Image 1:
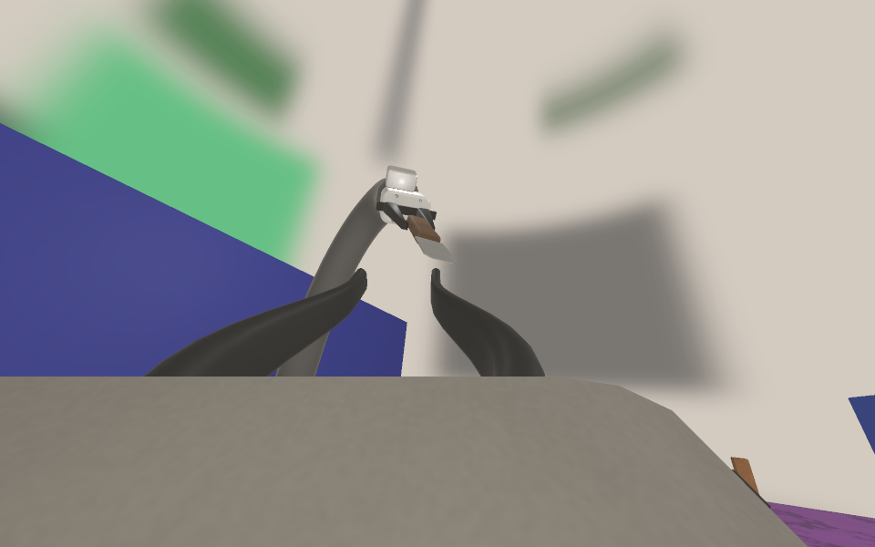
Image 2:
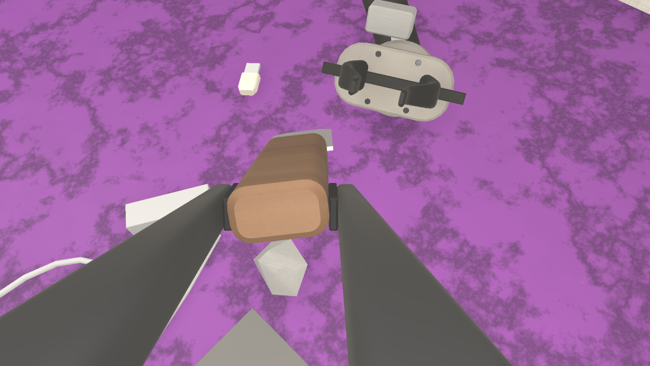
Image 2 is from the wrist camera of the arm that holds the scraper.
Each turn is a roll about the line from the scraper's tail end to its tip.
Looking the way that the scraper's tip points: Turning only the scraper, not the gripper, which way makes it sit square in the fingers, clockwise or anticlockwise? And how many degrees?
7° clockwise
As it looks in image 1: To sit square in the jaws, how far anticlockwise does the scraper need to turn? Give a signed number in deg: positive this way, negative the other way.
7
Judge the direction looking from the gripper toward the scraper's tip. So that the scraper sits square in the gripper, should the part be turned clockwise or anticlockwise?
clockwise
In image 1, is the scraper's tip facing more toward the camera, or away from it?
toward
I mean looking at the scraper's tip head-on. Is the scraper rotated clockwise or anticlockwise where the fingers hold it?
clockwise
